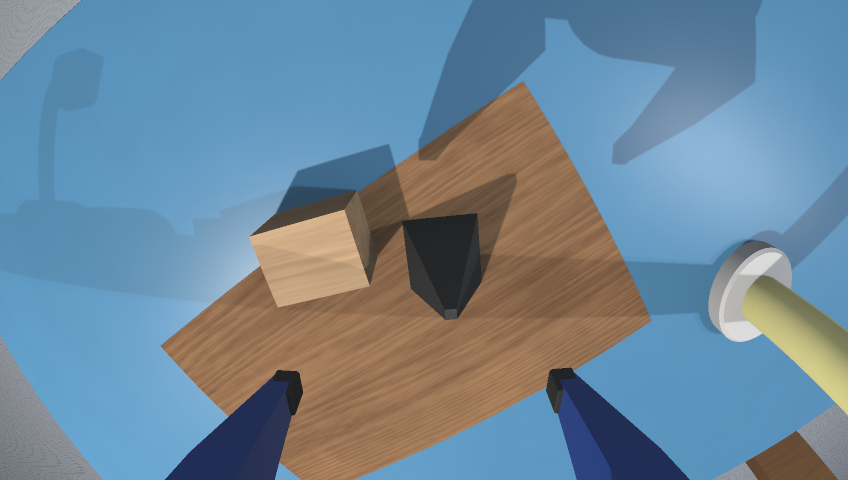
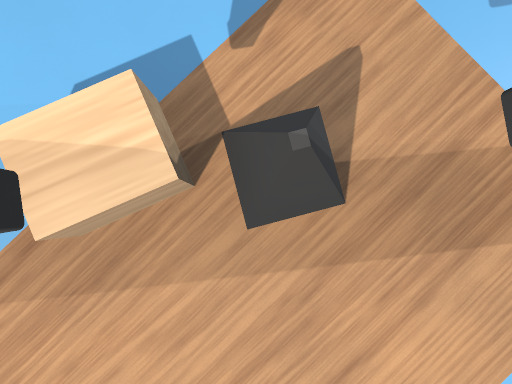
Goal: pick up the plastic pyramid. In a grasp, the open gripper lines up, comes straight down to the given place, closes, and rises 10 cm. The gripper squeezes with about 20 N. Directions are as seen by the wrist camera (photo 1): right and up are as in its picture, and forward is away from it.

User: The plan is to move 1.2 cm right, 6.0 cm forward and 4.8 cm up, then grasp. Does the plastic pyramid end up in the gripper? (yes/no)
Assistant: no

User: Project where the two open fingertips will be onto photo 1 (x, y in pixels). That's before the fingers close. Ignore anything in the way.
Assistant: [350, 263] and [541, 261]

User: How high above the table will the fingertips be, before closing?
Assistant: 5.9 cm

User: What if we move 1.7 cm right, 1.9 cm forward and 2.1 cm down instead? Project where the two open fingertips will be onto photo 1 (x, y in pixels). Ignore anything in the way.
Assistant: [350, 412] and [567, 406]

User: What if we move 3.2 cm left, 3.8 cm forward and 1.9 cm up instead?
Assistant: [261, 321] and [465, 323]

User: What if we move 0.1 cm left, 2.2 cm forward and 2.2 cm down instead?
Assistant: [315, 409] and [531, 408]

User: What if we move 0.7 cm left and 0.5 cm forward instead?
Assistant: [289, 377] and [528, 377]

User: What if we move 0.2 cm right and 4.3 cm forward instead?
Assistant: [327, 356] and [527, 354]

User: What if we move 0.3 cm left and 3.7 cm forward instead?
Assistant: [315, 359] and [522, 358]

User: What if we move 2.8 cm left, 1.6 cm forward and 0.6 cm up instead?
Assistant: [255, 355] and [479, 359]
